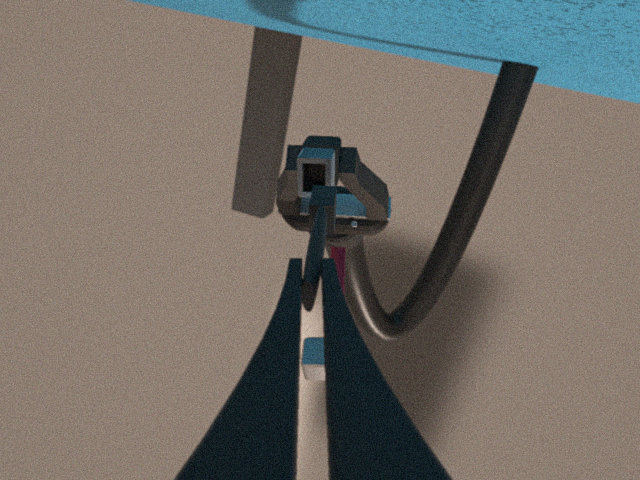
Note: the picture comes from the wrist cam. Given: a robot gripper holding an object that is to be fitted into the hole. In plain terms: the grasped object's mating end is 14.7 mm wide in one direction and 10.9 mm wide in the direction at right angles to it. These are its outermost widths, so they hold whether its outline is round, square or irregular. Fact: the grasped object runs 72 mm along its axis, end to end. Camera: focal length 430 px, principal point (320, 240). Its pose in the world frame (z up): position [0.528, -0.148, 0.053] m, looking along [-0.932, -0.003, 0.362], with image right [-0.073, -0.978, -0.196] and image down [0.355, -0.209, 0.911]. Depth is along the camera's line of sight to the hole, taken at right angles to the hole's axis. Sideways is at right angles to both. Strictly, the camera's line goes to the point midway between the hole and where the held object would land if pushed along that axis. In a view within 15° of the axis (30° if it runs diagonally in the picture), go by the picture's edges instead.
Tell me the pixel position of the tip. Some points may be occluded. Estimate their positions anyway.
(324, 199)

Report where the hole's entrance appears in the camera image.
(313, 178)

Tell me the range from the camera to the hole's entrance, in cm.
22.5 cm

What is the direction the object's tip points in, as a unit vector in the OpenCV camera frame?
[0.09, -0.53, 0.84]

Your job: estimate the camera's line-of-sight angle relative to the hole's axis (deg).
21.1

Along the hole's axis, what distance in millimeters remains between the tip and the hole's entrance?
22 mm

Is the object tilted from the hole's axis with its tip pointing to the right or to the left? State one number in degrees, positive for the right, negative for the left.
-4.3

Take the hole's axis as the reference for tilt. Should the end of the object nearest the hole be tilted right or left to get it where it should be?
right

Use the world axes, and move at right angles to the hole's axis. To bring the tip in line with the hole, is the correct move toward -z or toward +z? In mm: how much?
1 mm -z

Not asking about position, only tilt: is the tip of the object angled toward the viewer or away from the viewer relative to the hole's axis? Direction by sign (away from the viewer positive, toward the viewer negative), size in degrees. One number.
-3.7

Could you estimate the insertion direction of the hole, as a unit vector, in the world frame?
[-0.99, -0.04, -0.12]

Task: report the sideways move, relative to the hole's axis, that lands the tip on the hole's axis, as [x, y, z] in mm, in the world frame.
[-0.2, 8.8, -0.9]

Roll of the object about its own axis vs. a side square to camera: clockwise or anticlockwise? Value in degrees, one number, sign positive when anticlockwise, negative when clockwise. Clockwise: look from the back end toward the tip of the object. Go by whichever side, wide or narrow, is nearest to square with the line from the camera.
+8.5

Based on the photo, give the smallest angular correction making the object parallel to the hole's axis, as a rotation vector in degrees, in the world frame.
[-1, 4, 4]

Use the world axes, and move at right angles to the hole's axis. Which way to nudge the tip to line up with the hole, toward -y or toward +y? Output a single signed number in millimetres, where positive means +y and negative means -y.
+9

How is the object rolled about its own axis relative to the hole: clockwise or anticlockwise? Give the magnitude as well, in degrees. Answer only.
0.3° clockwise
